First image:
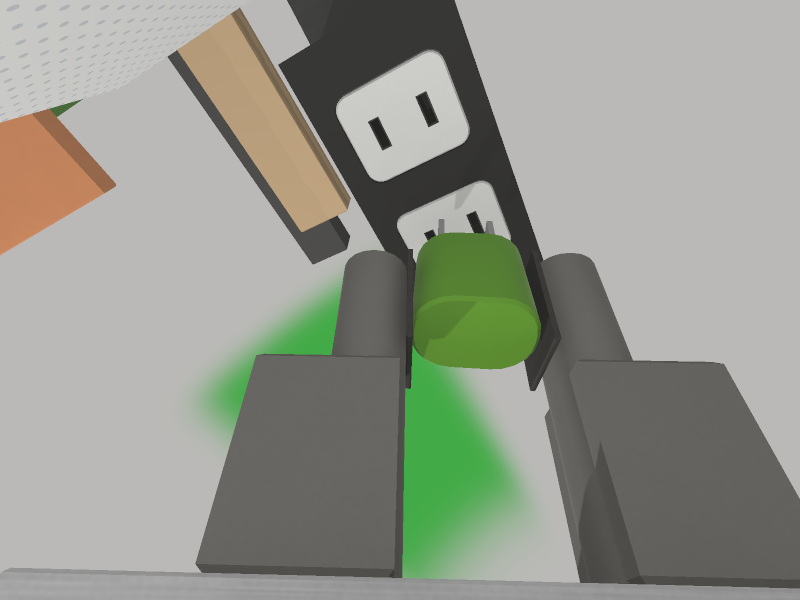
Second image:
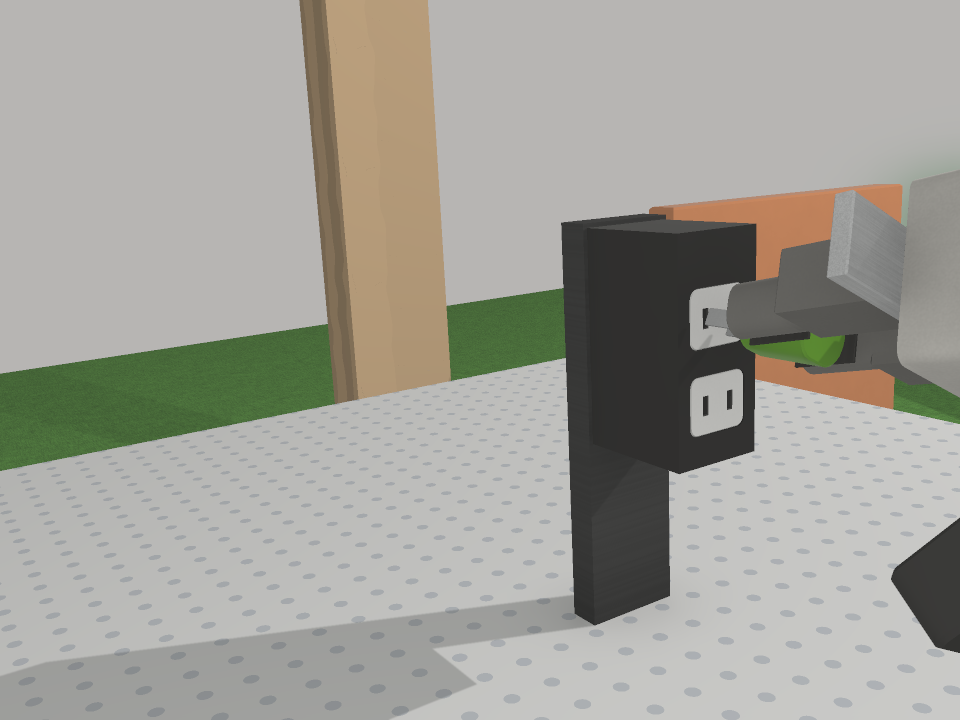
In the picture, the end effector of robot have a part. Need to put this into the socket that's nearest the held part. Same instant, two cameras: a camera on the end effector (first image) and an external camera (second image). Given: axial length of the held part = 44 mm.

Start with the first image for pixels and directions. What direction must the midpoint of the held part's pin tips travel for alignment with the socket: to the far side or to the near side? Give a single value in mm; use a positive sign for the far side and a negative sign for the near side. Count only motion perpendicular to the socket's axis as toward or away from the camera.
1.9
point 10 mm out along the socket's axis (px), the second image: (738, 319)
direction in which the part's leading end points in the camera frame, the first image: [0.08, -0.59, 0.80]
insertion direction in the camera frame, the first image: [0.02, -0.57, 0.82]
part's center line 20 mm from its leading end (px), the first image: (468, 269)
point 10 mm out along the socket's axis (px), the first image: (457, 250)
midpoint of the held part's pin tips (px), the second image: (718, 321)
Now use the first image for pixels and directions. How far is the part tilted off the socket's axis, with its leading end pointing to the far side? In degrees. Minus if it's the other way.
0
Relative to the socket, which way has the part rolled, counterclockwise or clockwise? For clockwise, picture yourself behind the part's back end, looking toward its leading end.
clockwise
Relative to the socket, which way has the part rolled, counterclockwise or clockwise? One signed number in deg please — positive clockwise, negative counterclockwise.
26
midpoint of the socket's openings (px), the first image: (454, 233)
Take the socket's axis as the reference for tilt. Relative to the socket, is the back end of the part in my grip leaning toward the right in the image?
No
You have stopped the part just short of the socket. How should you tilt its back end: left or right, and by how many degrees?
Right, 3°
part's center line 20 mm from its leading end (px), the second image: (763, 328)
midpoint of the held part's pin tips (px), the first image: (464, 230)
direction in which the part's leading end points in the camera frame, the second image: [-0.59, -0.15, 0.79]
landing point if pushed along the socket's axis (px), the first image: (463, 225)
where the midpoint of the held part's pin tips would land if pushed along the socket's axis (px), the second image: (711, 320)
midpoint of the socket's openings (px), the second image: (717, 316)
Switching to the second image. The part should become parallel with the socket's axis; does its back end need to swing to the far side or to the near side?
near side
